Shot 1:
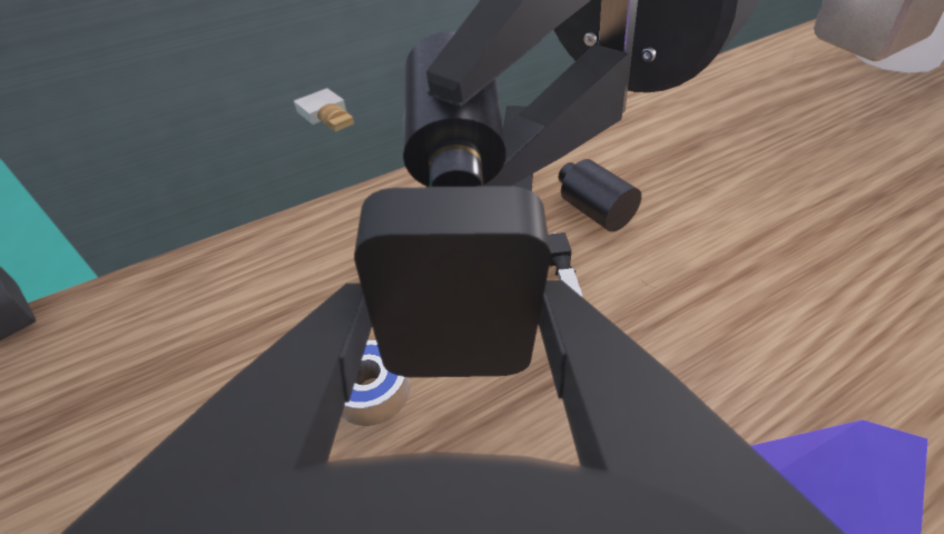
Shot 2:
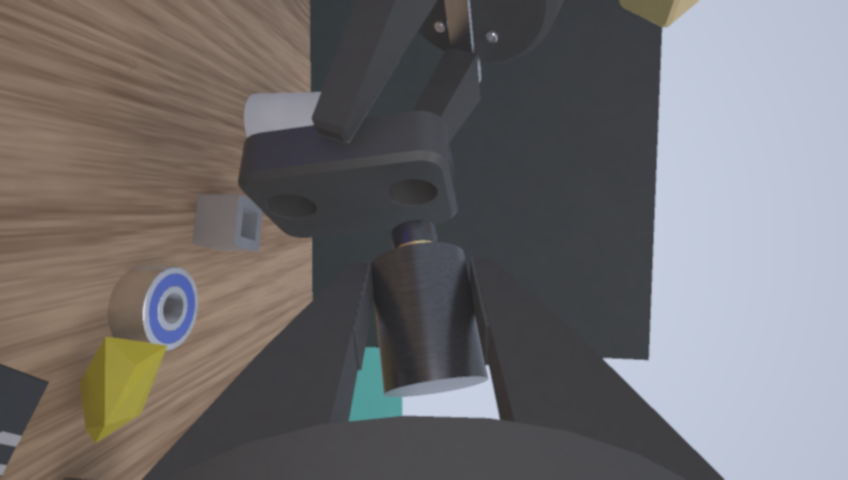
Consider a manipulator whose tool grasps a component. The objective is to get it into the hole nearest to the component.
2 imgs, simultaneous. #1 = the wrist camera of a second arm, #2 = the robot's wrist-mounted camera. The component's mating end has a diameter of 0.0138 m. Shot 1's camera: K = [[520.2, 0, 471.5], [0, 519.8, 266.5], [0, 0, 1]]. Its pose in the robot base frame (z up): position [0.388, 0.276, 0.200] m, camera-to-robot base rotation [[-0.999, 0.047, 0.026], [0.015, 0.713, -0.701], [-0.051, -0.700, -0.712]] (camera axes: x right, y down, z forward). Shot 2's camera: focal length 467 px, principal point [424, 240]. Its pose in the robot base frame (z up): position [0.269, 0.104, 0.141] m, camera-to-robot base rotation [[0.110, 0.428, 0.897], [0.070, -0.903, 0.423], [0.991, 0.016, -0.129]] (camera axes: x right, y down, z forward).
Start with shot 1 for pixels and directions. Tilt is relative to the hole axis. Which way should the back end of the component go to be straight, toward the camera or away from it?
Away from the camera, by 6°.
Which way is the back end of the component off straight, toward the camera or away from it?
Toward the camera, by 6°.
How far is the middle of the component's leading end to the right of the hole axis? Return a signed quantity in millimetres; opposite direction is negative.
-2.0
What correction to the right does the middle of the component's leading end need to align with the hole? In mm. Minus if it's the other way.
2.0
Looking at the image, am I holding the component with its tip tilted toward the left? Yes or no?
No
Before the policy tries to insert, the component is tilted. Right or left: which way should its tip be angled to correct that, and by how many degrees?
Left, 2 degrees
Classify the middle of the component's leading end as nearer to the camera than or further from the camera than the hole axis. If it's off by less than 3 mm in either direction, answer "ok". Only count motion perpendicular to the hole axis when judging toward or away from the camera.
ok
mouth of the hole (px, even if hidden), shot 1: [464, 220]
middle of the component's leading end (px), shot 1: [456, 187]
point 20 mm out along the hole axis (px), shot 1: [463, 165]
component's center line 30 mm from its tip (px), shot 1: [452, 109]
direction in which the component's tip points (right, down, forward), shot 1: [0.06, 0.84, -0.54]
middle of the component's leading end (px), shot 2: [413, 230]
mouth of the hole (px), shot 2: [412, 193]
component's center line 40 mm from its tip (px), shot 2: [432, 362]
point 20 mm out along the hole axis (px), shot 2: [413, 251]
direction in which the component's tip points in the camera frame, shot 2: [-0.14, -0.90, 0.41]
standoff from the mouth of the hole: 11.9 mm
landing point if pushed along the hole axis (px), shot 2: [412, 196]
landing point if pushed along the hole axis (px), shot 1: [456, 221]
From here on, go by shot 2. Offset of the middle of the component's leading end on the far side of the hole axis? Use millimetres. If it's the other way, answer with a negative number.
2.0
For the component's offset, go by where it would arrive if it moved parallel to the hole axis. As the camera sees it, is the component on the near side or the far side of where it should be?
the far side
